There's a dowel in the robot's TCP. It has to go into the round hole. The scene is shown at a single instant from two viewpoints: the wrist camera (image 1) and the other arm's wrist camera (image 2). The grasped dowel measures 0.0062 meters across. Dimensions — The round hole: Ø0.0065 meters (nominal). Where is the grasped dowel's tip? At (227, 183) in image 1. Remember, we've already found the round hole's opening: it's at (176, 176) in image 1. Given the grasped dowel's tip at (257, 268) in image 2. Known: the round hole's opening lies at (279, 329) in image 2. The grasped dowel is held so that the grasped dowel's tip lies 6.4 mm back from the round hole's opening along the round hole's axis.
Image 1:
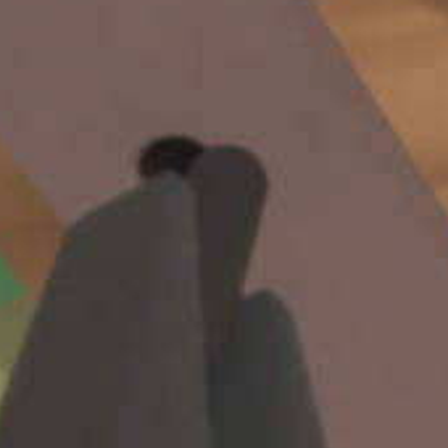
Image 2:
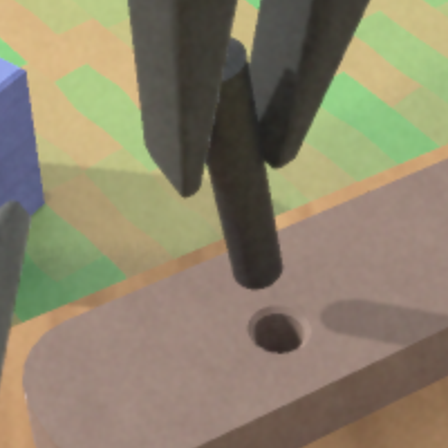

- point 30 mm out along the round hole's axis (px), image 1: (163, 411)
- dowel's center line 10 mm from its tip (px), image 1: (212, 231)
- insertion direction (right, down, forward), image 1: [0.03, -0.58, 0.82]
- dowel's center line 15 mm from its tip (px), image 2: (240, 184)
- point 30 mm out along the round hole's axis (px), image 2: (303, 134)
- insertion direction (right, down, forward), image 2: [-0.01, 0.51, 0.86]
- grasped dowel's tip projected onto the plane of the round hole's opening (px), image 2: (254, 304)
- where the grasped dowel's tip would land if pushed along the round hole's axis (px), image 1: (227, 142)
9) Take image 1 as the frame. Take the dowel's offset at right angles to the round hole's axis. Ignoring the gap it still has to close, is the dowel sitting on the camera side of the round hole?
Yes
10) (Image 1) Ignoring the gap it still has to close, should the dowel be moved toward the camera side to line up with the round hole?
No
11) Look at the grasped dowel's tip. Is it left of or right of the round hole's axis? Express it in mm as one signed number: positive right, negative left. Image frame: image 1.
3.9
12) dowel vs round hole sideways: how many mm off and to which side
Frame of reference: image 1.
3.9 mm, right
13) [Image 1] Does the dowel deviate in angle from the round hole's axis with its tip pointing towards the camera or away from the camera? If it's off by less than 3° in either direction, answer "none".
away
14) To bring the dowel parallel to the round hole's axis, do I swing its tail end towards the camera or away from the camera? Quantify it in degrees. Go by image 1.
11° away
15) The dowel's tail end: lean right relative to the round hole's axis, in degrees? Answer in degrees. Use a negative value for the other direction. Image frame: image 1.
-6
